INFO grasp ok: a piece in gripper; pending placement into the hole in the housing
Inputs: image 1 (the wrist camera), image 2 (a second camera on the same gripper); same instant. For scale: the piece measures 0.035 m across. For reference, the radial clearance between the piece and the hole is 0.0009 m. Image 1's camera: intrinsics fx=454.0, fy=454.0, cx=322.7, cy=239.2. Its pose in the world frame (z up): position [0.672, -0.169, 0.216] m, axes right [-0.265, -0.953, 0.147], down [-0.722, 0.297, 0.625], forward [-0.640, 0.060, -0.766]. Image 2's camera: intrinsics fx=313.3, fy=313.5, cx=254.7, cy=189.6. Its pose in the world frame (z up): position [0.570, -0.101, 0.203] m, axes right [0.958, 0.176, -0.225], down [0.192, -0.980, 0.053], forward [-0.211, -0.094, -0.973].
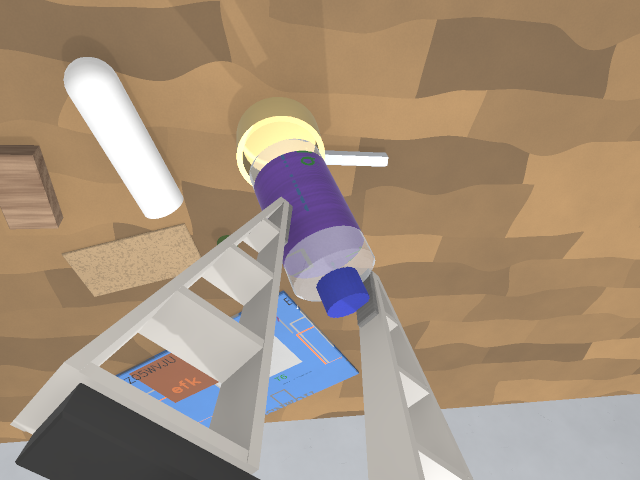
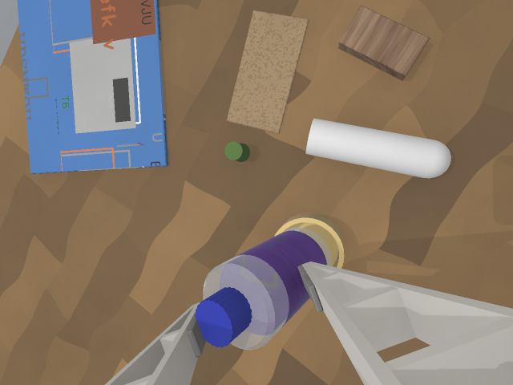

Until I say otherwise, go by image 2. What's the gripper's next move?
Swing the piece's back end 20° to the right and 5° toward the top of the picture, pivoting on its leading end. Shift the piece 1 mm to the right. Then slide it straight in.
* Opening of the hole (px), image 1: (281, 157)
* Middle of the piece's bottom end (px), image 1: (284, 165)
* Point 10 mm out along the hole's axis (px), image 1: (283, 168)
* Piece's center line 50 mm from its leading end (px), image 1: (322, 248)
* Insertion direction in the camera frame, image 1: [-0.15, -0.63, 0.77]
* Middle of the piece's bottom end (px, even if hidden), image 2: (303, 257)
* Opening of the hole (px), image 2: (306, 253)
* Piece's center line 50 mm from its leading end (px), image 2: (255, 292)
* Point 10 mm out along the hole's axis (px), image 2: (305, 258)
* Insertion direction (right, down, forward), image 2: [0.22, -0.05, 0.97]
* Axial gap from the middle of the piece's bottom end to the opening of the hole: 6 mm
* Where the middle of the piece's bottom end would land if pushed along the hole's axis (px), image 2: (304, 254)
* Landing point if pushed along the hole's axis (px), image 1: (283, 159)
